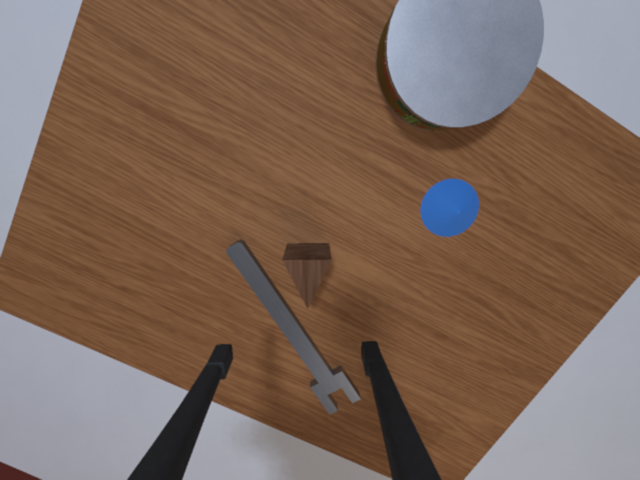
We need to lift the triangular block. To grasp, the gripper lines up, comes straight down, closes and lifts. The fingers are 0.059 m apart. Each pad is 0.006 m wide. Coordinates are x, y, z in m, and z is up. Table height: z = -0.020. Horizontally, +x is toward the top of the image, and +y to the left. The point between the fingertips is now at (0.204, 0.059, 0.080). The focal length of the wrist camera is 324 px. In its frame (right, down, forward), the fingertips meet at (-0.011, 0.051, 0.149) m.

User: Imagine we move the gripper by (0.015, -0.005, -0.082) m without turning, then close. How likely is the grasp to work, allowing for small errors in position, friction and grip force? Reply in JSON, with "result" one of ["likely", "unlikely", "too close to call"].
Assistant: {"result": "likely"}

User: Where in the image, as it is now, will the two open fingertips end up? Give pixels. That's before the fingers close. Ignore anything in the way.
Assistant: (267, 262) and (352, 260)

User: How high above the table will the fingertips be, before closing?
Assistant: 0.018 m
